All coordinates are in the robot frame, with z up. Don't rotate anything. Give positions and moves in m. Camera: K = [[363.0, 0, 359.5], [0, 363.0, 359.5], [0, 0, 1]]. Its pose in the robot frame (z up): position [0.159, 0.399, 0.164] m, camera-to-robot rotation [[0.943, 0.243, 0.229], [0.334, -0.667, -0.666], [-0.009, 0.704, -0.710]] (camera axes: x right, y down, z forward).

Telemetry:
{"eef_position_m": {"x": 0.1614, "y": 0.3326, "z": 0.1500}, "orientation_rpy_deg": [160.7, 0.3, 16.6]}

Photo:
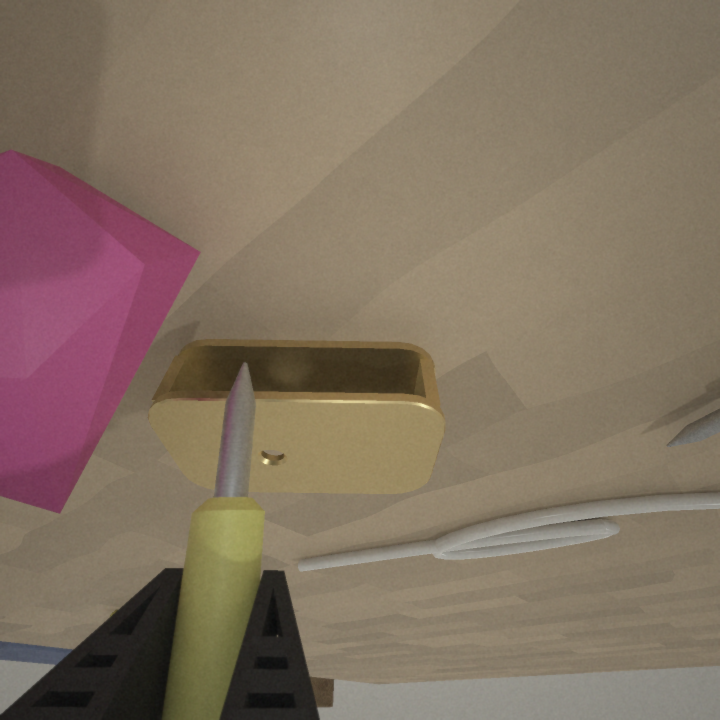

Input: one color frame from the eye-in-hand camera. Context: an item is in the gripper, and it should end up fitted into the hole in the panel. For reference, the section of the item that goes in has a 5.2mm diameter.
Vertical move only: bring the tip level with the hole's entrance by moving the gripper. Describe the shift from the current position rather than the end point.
{"x": 0.0000, "y": 0.0000, "z": -0.0003}
